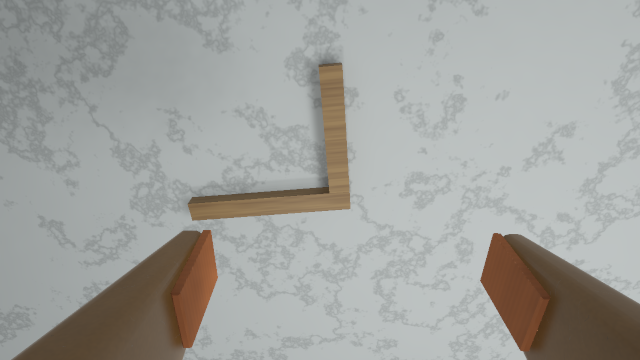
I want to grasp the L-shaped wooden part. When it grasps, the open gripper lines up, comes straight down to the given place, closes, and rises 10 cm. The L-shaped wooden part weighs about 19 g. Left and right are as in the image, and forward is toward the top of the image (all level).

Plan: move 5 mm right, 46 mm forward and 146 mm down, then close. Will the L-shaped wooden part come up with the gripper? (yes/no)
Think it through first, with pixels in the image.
Open fingertips: (277, 42) and (410, 44)
Their height above the table: 6 mm
Way in: clear.
Between the pads: nothing. They close 3 mm to the side of it.
Answer: no

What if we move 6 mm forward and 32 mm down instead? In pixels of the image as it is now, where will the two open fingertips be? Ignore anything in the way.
(235, 188) and (453, 190)

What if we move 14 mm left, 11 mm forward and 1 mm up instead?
(159, 225) and (447, 228)

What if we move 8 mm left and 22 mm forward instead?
(175, 189) and (473, 192)

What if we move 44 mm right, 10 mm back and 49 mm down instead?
(349, 201) and (536, 203)

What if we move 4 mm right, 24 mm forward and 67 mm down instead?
(256, 113) and (441, 115)

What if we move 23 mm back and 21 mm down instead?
(237, 268) and (449, 270)

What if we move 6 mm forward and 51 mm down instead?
(245, 166) and (437, 168)
